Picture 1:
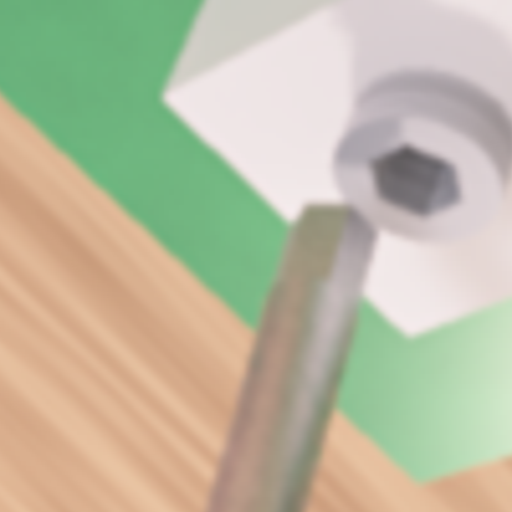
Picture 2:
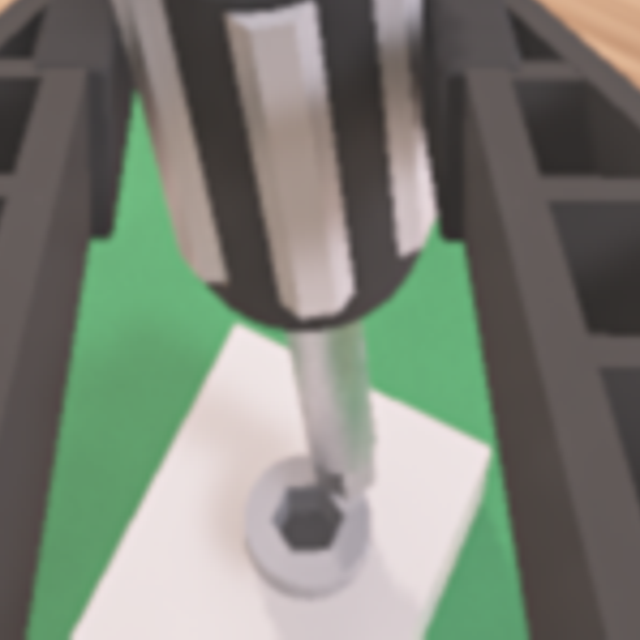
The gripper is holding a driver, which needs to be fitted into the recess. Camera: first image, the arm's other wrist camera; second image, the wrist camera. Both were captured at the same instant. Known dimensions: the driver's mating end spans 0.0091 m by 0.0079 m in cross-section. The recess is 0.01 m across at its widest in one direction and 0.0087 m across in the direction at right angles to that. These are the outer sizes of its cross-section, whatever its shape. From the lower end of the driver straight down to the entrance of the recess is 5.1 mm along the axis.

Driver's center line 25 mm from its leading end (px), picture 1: x=277, y=434
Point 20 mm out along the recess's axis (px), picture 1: x=357, y=337
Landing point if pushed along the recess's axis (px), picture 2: x=345, y=482
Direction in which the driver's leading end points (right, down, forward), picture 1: [0.28, -0.87, 0.41]
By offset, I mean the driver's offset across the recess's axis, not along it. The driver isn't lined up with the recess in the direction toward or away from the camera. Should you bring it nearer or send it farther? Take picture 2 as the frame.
Nearer
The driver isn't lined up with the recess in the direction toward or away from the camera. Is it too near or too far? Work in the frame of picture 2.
Too far
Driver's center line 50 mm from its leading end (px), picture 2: x=319, y=303
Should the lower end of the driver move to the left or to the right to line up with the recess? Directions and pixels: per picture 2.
Left
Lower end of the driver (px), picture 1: x=335, y=225
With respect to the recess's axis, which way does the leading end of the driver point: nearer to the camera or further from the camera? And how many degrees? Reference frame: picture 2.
Nearer, 1°
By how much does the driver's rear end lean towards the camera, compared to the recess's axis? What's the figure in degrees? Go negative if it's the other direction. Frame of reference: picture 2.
-1
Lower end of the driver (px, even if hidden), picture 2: x=346, y=468
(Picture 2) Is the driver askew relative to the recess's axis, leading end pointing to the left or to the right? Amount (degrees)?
Right, 5°
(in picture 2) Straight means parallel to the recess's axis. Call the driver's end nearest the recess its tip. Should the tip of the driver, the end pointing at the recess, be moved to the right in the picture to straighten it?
No
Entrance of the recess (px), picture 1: x=415, y=181
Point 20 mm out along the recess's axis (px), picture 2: x=309, y=463
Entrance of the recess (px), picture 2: x=308, y=518
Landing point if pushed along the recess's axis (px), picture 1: x=350, y=187
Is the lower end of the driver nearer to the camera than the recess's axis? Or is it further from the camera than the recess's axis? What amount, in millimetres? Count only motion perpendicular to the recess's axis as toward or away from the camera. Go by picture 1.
Further, 4 mm
